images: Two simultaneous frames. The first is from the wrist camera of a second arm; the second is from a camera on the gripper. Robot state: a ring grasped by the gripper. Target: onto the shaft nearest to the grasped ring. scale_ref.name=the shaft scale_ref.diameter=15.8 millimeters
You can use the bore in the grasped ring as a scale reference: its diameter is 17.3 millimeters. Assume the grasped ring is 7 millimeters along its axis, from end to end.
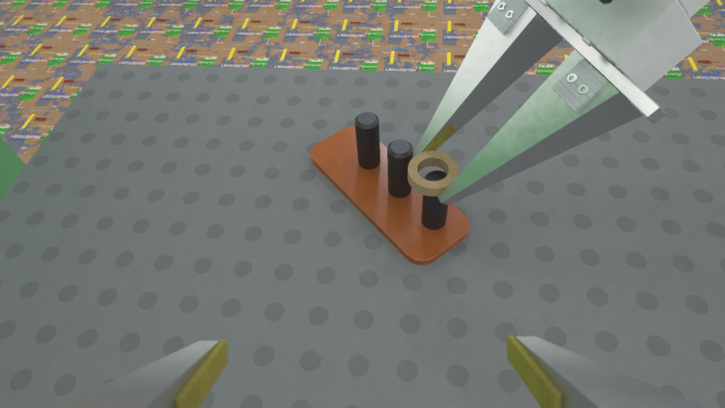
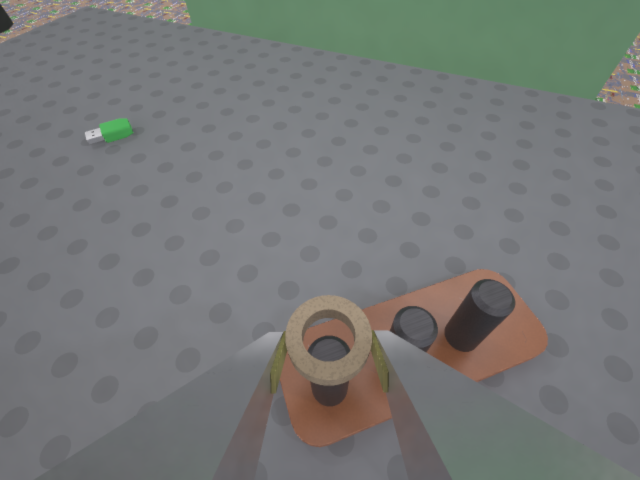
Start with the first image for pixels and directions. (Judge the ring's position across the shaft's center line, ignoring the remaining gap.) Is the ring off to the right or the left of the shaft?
It's off to the left.
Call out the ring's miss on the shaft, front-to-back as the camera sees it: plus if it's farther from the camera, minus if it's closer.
-2 mm
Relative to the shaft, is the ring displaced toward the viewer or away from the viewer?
Toward the viewer
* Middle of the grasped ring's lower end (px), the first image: (432, 177)
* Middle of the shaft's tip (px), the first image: (438, 178)
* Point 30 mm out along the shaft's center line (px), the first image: (442, 141)
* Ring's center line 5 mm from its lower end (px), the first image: (432, 171)
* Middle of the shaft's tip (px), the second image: (329, 356)
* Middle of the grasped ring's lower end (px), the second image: (328, 342)
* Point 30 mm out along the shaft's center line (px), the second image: (328, 319)
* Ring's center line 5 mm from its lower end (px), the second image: (328, 336)
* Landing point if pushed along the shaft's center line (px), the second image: (328, 344)
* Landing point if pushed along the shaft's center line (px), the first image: (431, 180)
